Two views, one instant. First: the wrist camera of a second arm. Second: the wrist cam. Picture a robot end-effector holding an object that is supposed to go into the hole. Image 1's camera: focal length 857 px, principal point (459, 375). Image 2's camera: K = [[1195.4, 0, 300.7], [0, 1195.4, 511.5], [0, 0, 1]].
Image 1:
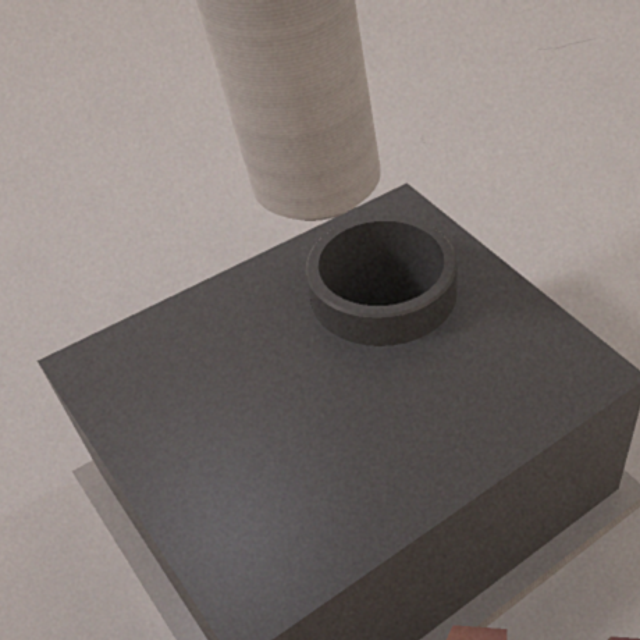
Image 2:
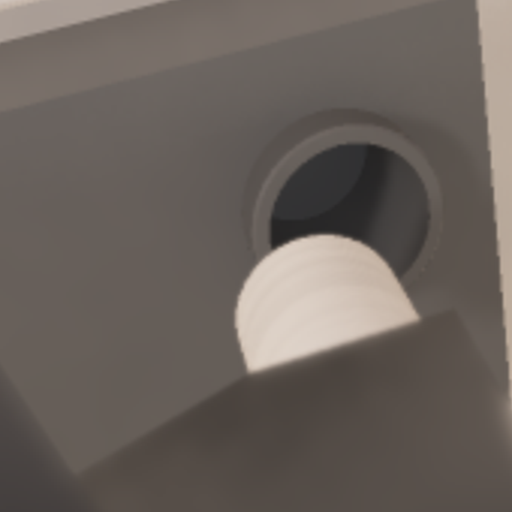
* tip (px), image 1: (319, 188)
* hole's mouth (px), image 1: (381, 261)
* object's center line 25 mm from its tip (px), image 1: (280, 15)
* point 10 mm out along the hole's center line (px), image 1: (377, 211)
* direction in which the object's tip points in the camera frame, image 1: [0.05, 0.63, 0.77]
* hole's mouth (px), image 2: (350, 225)
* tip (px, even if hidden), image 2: (315, 307)
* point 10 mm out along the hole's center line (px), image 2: (373, 258)
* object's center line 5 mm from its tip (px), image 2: (324, 327)
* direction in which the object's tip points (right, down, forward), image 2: [-0.17, -0.55, 0.82]
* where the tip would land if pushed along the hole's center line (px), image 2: (279, 242)
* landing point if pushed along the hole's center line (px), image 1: (333, 285)

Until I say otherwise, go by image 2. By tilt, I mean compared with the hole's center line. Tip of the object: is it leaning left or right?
Right.

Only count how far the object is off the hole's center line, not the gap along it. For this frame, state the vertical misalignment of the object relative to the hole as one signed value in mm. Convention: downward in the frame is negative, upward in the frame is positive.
-1 mm

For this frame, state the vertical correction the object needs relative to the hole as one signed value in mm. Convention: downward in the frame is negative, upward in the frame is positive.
+1 mm

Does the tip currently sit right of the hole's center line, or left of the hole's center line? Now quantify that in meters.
left, 0.009 m

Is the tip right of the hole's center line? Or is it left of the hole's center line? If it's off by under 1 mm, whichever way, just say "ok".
left

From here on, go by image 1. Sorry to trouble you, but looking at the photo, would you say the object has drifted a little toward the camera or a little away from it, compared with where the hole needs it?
toward

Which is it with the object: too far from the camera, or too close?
Too close to the camera, 4 mm.
